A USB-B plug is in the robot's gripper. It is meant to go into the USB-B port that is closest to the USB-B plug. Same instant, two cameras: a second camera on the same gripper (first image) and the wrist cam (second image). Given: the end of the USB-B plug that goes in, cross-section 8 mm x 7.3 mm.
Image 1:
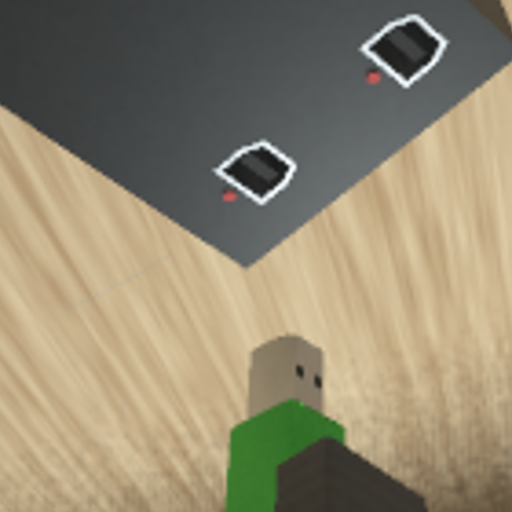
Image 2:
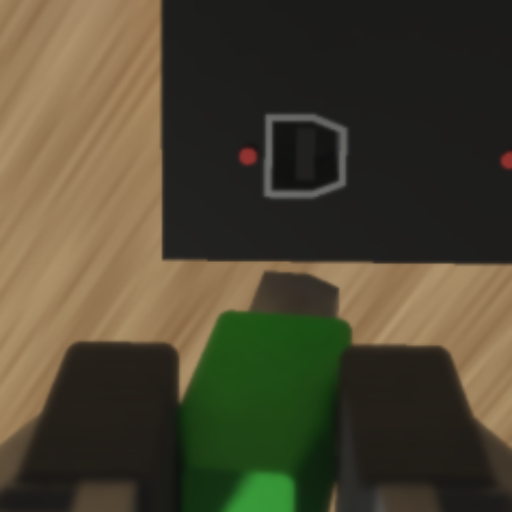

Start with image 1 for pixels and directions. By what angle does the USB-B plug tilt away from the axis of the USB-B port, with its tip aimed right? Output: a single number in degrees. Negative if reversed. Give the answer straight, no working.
6
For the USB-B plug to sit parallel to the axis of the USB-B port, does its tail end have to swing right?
Yes
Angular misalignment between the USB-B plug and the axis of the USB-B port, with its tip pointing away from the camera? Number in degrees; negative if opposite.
-6
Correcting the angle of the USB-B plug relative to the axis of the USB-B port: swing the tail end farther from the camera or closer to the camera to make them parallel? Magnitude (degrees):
Closer, 6°
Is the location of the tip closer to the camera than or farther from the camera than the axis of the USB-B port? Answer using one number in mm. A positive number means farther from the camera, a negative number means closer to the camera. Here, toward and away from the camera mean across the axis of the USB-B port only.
4.3
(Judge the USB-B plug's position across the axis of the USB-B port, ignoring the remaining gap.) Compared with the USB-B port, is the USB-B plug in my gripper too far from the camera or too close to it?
It's too far from the camera.
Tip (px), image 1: (290, 351)
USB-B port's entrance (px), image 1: (259, 170)
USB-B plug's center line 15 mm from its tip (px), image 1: (287, 447)
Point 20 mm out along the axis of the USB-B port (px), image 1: (265, 260)
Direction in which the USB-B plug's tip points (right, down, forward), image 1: [0.01, -0.70, 0.71]
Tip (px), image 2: (301, 310)
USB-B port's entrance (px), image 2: (305, 156)
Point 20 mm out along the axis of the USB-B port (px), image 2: (310, 214)
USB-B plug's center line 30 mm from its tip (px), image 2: (252, 468)
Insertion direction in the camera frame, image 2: [-0.02, -0.27, 0.96]
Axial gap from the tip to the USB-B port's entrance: 33.6 mm
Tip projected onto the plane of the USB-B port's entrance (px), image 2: (295, 195)
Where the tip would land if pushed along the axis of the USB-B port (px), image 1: (276, 190)
